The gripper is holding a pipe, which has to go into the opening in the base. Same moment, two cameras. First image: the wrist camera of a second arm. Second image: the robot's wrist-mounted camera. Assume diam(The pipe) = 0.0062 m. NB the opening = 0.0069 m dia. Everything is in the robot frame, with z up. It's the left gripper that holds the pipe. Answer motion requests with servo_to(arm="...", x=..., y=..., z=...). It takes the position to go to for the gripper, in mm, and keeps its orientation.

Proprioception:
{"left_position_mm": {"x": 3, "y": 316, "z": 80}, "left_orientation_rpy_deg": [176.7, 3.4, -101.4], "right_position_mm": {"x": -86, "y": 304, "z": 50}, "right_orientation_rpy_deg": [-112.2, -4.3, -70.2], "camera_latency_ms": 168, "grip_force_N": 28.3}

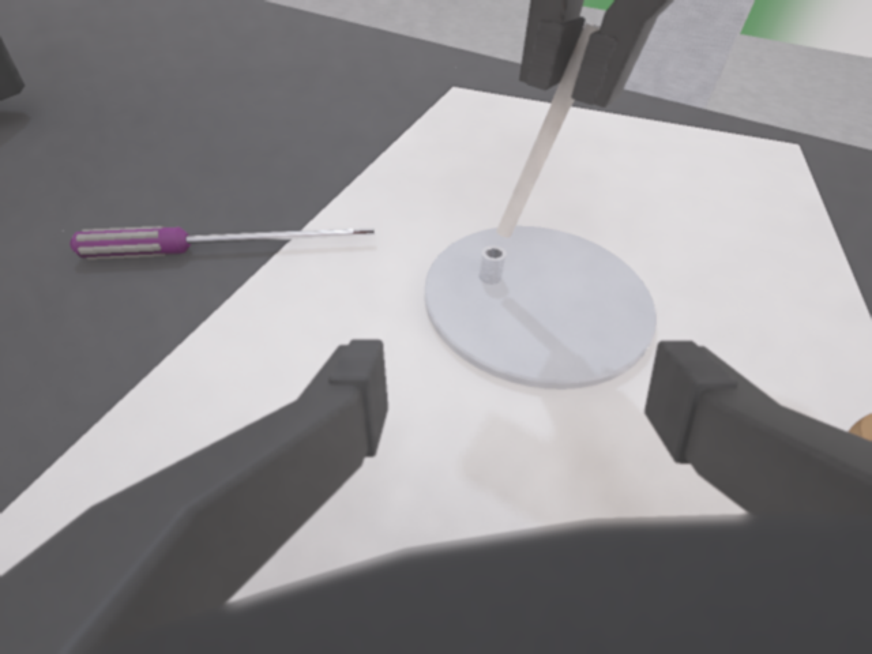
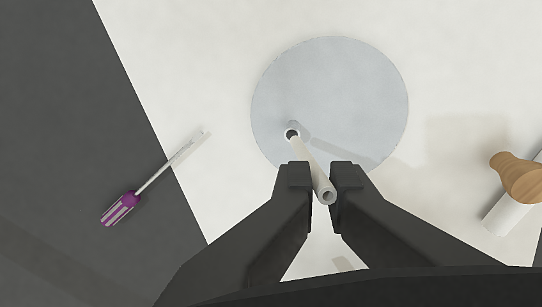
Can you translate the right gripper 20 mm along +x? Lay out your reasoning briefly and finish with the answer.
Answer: Now at {"x": -86, "y": 304, "z": 50}
Move by {"x": 20, "y": 0, "z": 0}
x: -86 + 20 = -66
y: 304 + 0 = 304
z: 50 + 0 = 50
Answer: servo_to(arm="right", x=-66, y=304, z=50)
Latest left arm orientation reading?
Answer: [176.7, 3.4, -101.4]
